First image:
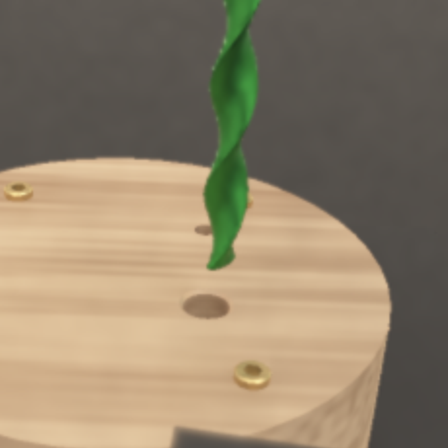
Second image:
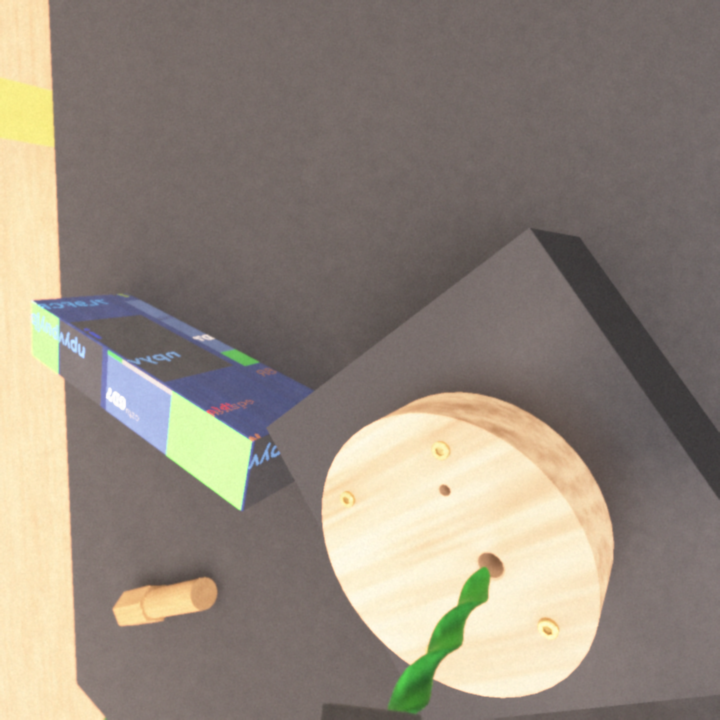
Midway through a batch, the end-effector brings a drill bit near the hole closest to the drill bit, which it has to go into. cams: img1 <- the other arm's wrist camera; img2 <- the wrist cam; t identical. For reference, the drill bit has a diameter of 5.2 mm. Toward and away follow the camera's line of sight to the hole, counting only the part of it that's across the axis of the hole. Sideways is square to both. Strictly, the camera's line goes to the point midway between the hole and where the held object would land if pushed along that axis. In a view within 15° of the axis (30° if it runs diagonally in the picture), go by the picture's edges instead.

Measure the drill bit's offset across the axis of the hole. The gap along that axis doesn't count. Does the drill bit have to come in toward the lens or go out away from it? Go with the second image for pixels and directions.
out
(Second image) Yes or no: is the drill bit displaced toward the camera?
Yes
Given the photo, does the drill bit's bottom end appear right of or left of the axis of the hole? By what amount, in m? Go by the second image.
Right, 0.0004 m
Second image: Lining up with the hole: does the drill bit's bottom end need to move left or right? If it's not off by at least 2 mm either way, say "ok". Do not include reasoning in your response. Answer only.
ok
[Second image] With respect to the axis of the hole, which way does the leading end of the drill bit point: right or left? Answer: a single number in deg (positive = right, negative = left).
0
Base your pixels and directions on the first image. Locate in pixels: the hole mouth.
(206, 303)
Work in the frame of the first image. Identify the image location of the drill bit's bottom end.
(221, 261)
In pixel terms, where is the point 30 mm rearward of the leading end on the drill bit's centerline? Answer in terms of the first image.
(238, 13)
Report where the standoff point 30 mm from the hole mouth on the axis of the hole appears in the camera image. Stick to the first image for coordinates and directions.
(222, 67)
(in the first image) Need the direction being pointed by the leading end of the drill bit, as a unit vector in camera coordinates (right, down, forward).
[-0.02, 0.84, 0.54]
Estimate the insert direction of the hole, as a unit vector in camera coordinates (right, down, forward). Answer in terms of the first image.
[-0.02, 0.84, 0.54]
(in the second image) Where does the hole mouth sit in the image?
(489, 566)
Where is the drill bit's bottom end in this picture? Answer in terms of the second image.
(484, 578)
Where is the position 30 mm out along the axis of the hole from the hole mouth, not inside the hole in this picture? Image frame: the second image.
(428, 662)
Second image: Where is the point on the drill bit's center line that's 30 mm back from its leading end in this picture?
(417, 685)
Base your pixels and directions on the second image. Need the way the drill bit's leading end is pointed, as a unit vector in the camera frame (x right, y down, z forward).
[0.55, -0.17, 0.81]
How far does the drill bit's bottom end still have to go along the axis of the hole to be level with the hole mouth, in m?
0.0059 m
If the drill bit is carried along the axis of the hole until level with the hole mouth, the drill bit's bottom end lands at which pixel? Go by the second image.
(494, 563)
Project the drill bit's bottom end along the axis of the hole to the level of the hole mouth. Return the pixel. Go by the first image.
(218, 302)
